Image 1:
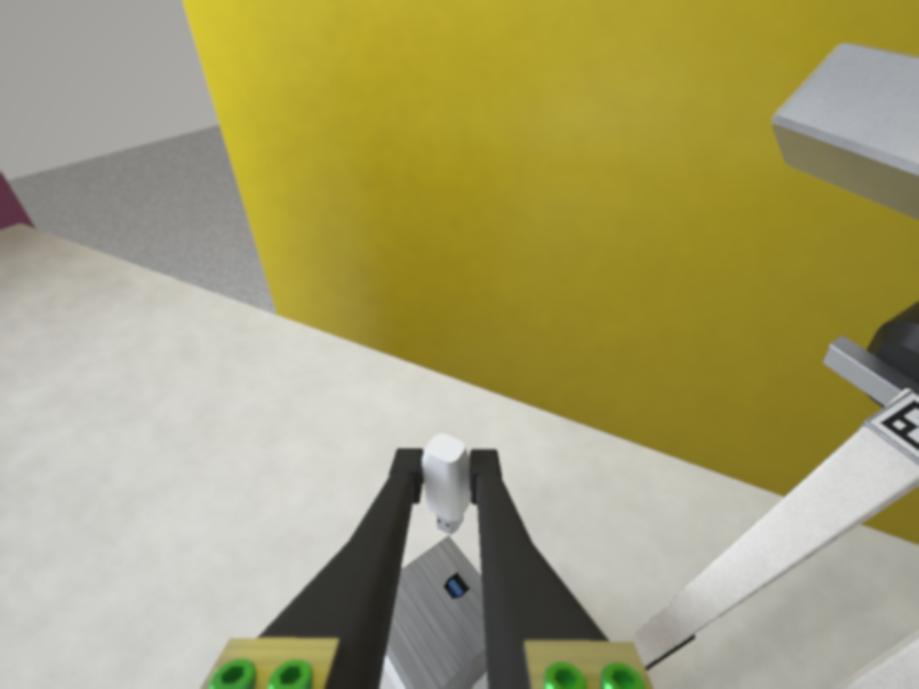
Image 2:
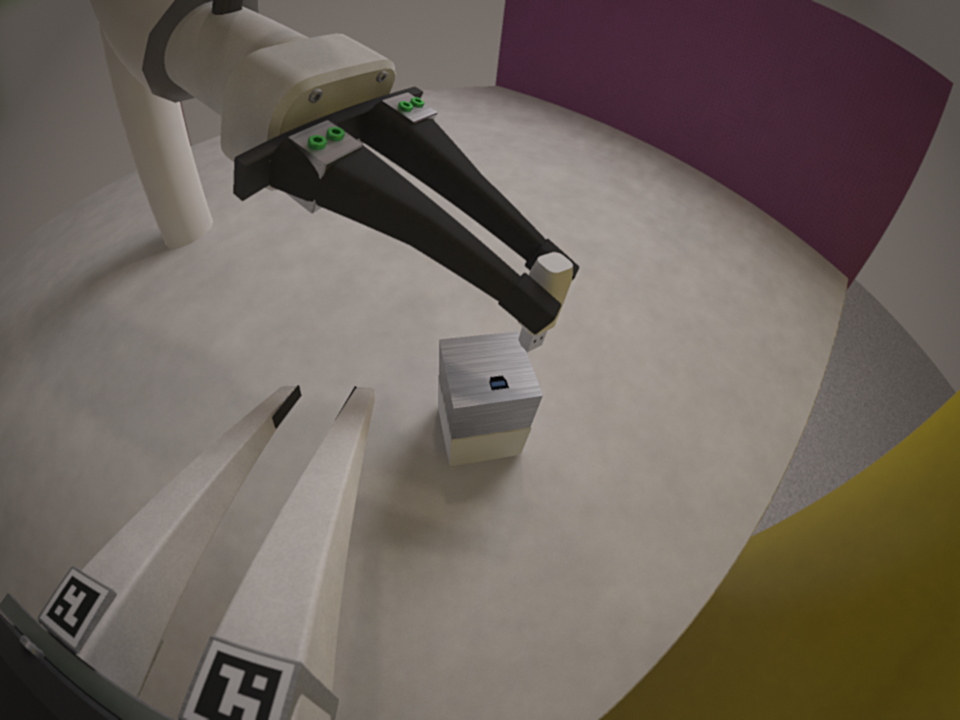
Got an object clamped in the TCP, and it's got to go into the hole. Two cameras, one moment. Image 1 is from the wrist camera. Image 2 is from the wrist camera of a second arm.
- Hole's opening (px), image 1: (455, 586)
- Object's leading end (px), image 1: (449, 524)
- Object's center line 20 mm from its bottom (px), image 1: (447, 489)
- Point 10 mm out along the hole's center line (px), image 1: (455, 574)
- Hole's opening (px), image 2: (498, 382)
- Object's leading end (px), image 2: (528, 343)
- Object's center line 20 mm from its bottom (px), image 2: (540, 307)
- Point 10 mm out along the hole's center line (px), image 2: (501, 369)
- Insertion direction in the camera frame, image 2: [-0.09, 0.64, 0.77]
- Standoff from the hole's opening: 29.7 mm
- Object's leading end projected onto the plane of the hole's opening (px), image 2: (517, 386)
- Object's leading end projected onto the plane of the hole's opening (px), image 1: (450, 564)

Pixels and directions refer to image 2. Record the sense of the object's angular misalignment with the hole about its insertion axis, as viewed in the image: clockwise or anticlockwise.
anticlockwise
